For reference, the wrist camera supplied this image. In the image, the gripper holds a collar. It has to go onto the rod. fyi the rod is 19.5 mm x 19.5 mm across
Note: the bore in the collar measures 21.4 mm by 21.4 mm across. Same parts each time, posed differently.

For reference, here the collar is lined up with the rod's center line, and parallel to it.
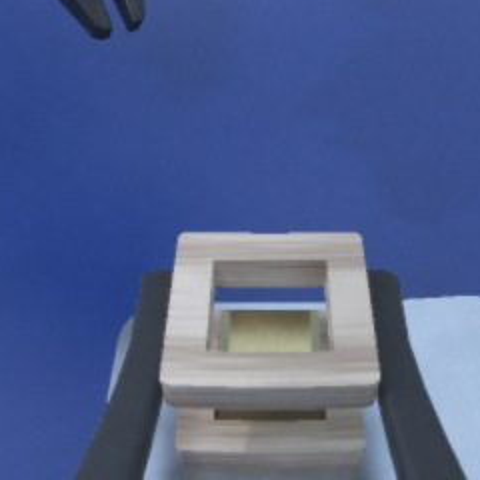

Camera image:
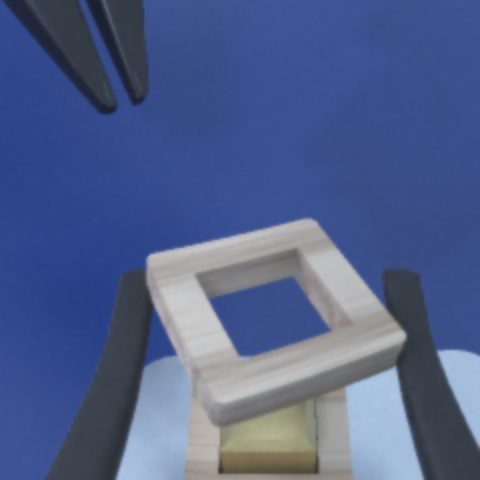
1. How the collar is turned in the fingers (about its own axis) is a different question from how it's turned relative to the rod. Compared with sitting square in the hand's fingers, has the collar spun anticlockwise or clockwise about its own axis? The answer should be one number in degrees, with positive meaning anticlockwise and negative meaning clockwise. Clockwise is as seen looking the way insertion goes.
26
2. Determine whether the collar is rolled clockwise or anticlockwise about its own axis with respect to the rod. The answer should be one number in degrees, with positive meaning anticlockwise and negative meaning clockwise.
25
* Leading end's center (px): (267, 327)
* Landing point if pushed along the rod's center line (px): (267, 396)

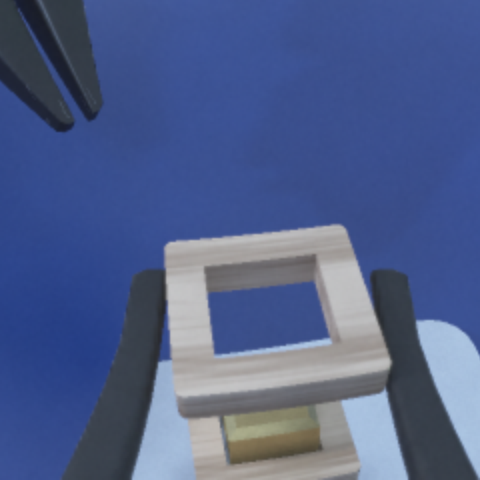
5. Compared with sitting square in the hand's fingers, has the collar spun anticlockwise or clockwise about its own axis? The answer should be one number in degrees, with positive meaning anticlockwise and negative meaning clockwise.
9
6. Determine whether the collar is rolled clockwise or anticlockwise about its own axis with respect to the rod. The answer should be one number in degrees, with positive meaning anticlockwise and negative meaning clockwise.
-2
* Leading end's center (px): (269, 329)
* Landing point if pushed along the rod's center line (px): (269, 404)

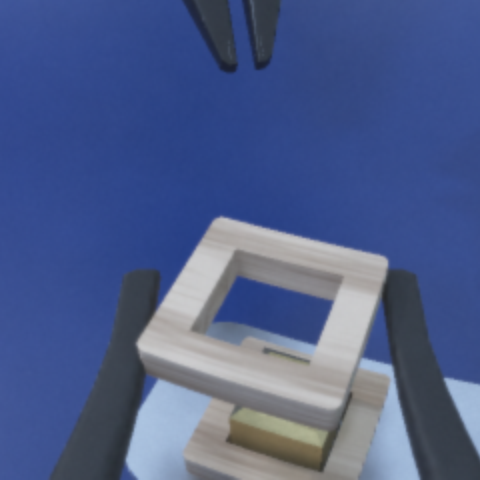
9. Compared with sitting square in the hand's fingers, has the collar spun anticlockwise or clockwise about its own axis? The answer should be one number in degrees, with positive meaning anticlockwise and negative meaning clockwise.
-20
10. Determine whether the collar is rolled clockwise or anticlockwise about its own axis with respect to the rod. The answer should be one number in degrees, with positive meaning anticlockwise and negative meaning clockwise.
1
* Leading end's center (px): (269, 329)
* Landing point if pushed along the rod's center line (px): (270, 381)

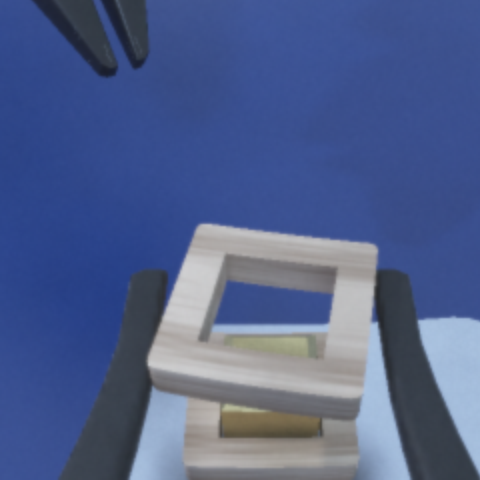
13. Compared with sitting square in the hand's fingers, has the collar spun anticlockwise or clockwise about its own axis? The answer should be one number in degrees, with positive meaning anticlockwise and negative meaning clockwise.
-10
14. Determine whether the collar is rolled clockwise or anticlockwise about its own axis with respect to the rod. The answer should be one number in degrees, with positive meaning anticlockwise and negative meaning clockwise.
-11
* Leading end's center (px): (270, 329)
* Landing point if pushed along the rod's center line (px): (270, 375)
